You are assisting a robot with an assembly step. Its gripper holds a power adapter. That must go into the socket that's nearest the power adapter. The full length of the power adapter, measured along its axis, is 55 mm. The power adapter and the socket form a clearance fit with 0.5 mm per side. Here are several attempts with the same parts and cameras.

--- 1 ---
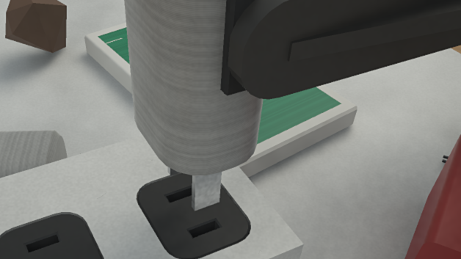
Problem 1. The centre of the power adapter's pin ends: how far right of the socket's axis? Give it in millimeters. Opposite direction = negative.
0.0
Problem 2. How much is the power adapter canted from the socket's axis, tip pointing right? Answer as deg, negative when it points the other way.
0.0
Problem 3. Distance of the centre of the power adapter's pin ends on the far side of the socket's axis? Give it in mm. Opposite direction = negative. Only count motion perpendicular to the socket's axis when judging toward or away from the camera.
0.0
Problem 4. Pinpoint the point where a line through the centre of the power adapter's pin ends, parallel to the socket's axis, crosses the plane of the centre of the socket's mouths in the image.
(192, 210)
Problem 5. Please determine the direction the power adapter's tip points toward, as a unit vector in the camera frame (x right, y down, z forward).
[-0.01, 0.67, 0.74]

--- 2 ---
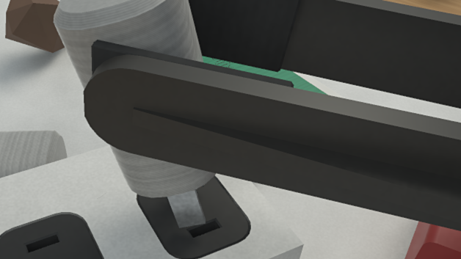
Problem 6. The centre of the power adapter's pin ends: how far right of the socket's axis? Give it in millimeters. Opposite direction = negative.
0.0
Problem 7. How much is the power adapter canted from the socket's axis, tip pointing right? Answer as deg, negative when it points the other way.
+14.5
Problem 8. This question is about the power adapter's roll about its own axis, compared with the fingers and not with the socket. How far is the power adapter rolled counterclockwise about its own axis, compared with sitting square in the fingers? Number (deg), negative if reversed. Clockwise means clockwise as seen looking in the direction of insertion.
+11.2
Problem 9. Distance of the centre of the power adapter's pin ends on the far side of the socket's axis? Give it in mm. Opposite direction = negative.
0.0
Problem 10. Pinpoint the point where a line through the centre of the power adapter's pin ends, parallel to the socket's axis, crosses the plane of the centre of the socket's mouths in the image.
(192, 210)
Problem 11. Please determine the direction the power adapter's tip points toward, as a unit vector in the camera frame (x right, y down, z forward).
[0.24, 0.68, 0.70]

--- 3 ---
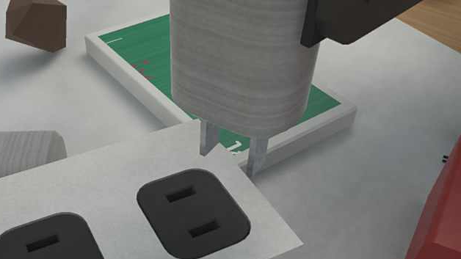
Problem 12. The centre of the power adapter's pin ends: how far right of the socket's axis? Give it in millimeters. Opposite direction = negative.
+8.8
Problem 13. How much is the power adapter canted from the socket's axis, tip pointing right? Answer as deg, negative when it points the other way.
+0.1
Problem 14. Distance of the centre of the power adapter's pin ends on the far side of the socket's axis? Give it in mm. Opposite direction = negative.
+6.4
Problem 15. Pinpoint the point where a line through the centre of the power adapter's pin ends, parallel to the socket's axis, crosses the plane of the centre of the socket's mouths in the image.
(228, 194)
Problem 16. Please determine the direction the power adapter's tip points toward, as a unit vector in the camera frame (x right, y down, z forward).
[-0.01, 0.68, 0.73]

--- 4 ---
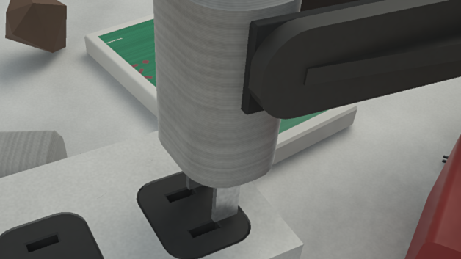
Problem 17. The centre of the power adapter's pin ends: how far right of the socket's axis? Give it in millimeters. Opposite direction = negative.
+4.5
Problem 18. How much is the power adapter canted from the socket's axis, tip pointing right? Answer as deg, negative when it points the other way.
-0.1
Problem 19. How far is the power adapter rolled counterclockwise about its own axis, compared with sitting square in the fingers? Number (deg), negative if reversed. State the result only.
+4.1
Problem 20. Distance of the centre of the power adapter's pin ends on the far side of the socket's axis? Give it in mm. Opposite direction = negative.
+2.6
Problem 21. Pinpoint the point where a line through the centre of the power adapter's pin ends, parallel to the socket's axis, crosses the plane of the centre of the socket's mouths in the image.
(210, 203)
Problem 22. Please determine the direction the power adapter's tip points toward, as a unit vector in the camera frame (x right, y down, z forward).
[-0.01, 0.70, 0.71]

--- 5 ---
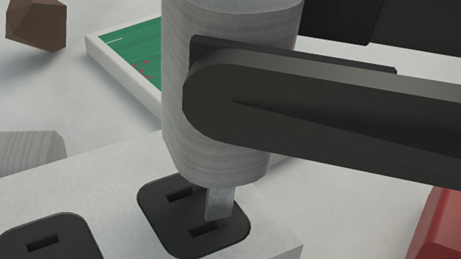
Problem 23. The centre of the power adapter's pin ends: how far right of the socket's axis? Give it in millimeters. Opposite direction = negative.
+4.1
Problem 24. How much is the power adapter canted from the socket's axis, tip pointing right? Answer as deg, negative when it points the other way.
-1.6
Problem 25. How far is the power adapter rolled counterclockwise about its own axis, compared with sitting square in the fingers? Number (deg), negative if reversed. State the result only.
+30.8
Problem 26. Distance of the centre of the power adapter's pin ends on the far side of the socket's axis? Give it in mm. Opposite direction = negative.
+2.7
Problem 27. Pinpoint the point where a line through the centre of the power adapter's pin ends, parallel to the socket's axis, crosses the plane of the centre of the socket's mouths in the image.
(209, 203)
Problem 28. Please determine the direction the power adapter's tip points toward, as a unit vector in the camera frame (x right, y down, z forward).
[-0.04, 0.69, 0.73]

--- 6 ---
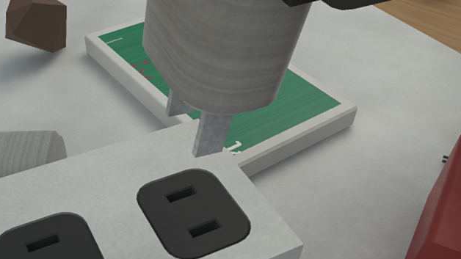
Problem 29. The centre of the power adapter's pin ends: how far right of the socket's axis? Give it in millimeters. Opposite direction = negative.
-0.2
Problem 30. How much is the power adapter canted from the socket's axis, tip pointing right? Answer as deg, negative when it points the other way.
-9.3
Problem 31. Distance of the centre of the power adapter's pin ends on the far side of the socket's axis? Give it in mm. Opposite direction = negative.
-0.1
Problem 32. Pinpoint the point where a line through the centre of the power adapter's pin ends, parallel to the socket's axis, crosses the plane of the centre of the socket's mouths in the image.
(191, 210)
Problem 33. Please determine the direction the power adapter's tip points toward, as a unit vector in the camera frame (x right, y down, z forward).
[-0.17, 0.62, 0.77]

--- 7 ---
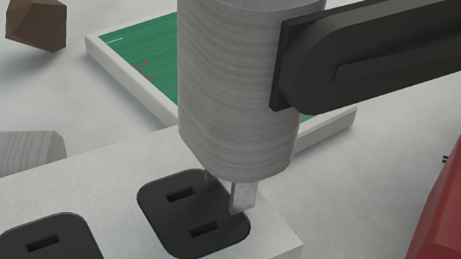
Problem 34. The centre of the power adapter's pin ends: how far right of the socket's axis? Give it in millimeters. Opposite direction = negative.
+8.7
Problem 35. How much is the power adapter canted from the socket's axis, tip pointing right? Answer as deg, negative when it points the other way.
0.0
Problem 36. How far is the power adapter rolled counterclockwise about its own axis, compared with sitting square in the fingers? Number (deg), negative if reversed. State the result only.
0.0
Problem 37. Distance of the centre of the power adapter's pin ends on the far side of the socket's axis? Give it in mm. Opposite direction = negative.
+5.2
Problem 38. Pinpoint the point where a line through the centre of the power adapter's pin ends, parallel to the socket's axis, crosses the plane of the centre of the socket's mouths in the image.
(228, 197)
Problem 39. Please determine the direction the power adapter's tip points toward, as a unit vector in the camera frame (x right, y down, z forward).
[-0.01, 0.67, 0.74]

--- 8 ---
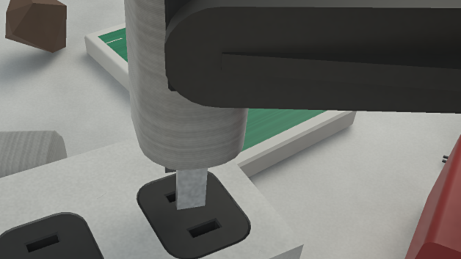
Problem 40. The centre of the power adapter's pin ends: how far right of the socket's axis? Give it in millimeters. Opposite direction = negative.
-2.1
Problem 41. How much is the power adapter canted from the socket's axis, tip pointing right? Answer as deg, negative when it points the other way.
-1.2
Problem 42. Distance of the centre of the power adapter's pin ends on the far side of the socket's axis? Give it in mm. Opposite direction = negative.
-1.2
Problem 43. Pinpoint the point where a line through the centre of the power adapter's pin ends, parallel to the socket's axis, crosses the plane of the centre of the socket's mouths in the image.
(183, 214)
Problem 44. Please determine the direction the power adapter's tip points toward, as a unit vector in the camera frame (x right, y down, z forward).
[-0.03, 0.71, 0.70]
